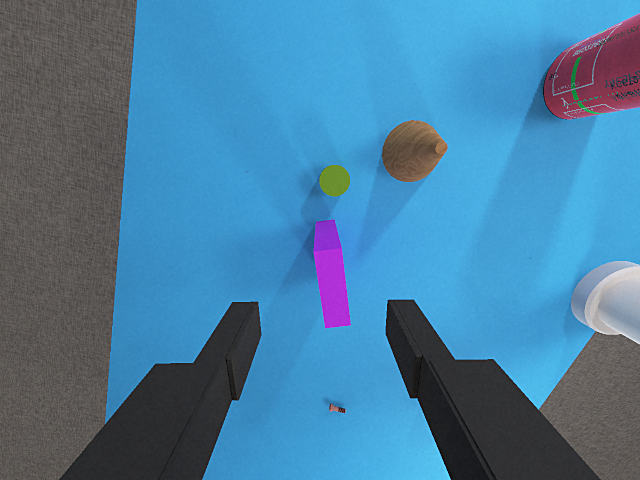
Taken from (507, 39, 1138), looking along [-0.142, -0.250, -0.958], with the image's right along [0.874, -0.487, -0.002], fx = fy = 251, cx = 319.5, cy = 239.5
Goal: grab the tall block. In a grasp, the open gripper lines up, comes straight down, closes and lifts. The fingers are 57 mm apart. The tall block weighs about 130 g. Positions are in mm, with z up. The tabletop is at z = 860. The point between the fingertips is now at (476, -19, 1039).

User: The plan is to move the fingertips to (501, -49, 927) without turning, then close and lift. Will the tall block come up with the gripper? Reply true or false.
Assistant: false

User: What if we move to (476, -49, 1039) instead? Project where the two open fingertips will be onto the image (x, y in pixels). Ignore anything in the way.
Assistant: (293, 364) and (411, 362)

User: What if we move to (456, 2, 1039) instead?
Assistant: (196, 301) and (324, 299)

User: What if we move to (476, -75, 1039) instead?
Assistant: (320, 401) and (432, 400)

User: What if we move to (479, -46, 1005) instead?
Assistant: (301, 316) and (395, 315)
